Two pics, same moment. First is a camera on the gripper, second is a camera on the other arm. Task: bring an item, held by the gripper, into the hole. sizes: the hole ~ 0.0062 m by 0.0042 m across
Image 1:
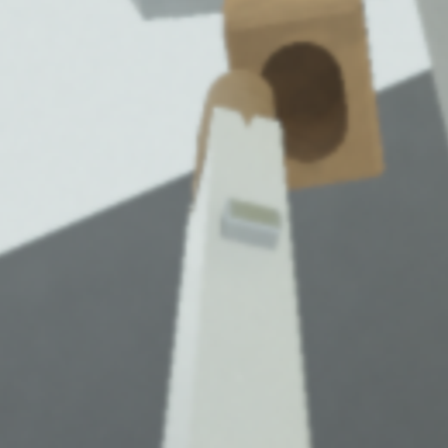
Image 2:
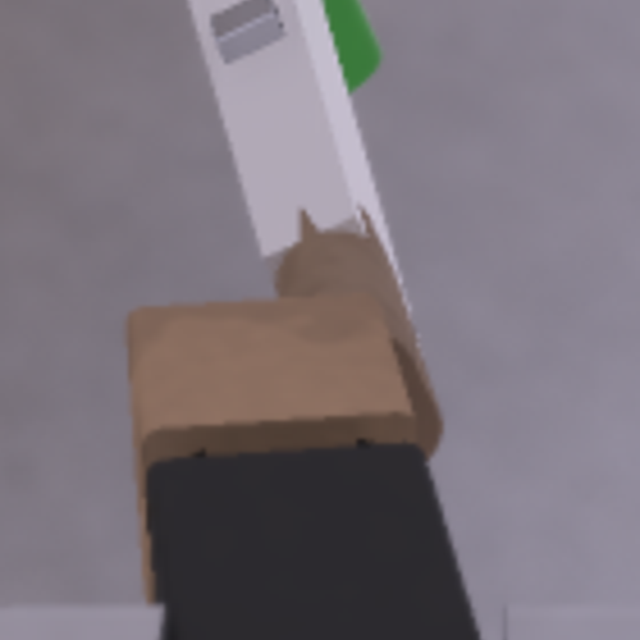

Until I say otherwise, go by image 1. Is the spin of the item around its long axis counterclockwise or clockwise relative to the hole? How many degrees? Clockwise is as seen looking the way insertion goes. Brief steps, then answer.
Across its tip, its midline runs from (201, 113) to (268, 129)
Matched to the hole, that would run from (201, 126) to (269, 116)
So it's rolled about 23° clockwise
Final answer: 23° clockwise

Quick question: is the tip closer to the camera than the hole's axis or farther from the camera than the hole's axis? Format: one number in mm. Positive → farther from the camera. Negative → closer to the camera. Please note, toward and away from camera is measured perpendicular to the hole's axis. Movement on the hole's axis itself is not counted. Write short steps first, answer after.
Image 1: tip at (235, 121), hole at (304, 103)
Image 2: tip at (373, 408), hole at (257, 439)
Let g be the gap along the axis, d the offset away from image 1's camera, and s the offset to the right in image 1
s ≈ -3.5 mm
In image 1 it looks 0.7 mm out along the axis: 0.34 g + 0.94 d + 0.04 s = 0.7
In image 2 it looks 0.2 mm out along the axis: 0.48 g - 0.88 d - 0.01 s = 0.2
Solving: g = 1.2 mm, d = 0.5 mm
Final answer: 0.5

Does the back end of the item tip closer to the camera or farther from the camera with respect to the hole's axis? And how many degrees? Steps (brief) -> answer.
Tip at (235, 121)
30 mm back along its center line: (229, 395)
If it were straight, that would be at (225, 405)
The difference has a component of 10.0 px closer to the camera
At about 23.59 px/mm, that's 10.0 / 23.59 = 0.4 mm
Its back end leans asin(0.4 / 30) = 1° that way, so its tip points farther from the camera
Final answer: 1° closer

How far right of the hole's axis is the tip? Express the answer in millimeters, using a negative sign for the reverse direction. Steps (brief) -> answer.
Tip at (235, 121), hole at (304, 103)
Gap along the axis ≈ 1.3 mm
Pushed straight in, it lands at (235, 112)
Its miss has a component of 68.9 px left
Scale that way ≈ 19.84 px/mm
Offset = 68.9 / 19.84 = 3.5 mm
Final answer: -3.5

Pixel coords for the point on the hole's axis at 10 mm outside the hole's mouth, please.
(307, 179)

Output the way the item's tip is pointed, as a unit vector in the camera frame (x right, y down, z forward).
[0.00, -0.59, 0.81]

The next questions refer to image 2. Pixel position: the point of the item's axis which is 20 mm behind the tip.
(293, 131)

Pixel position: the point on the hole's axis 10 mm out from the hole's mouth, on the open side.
(226, 287)

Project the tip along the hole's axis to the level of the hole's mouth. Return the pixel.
(378, 428)
